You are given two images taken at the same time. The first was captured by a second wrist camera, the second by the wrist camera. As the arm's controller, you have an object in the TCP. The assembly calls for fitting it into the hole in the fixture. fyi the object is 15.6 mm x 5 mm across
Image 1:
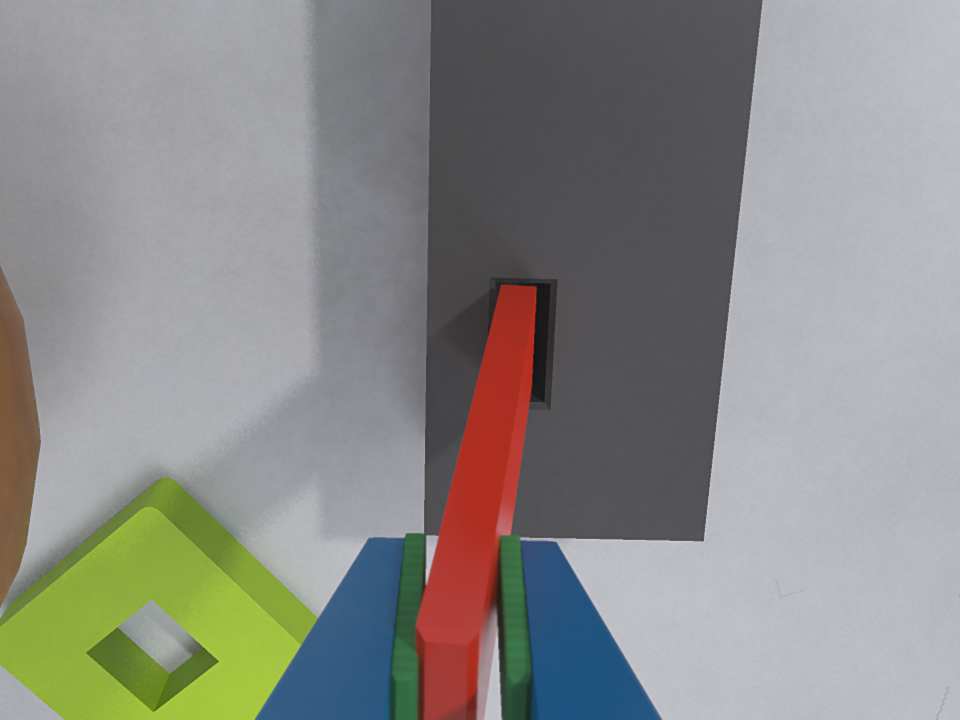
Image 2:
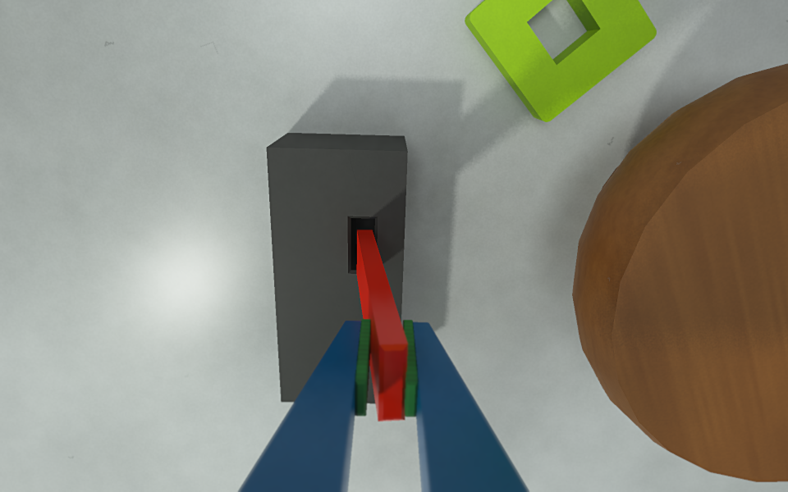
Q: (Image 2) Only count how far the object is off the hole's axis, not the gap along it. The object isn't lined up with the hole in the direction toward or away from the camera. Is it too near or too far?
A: Too far

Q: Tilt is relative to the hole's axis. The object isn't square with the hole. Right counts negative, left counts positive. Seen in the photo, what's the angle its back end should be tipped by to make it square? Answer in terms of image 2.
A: 6°

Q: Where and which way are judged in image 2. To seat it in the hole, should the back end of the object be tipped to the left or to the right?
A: left

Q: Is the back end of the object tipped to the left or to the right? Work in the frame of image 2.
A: right

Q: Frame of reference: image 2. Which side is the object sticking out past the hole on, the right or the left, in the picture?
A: right

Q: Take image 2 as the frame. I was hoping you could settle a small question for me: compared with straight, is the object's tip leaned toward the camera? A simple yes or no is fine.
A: No
